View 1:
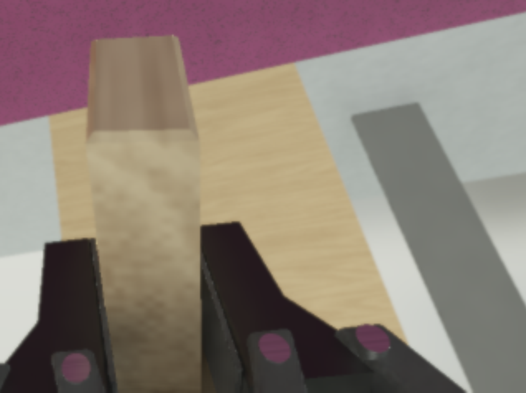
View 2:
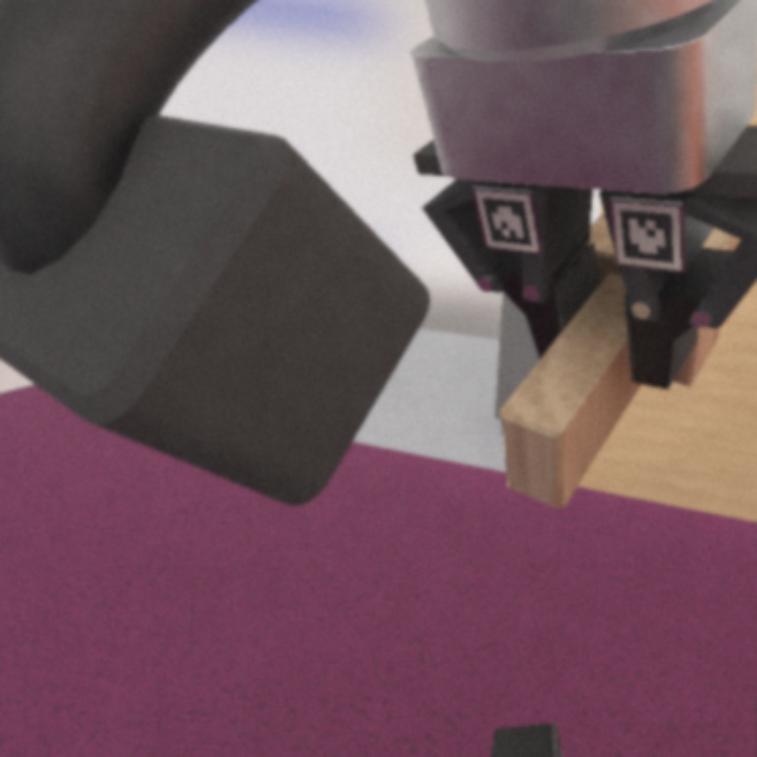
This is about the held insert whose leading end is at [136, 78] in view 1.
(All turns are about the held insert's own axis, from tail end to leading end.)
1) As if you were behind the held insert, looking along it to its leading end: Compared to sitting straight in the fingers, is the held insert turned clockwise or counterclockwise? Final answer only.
counterclockwise
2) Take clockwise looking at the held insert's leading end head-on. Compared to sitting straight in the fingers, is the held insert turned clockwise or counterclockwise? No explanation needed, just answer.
clockwise
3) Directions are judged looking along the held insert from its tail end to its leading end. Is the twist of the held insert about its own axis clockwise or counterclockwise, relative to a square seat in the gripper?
counterclockwise
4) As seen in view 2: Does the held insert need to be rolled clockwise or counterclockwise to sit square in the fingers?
counterclockwise
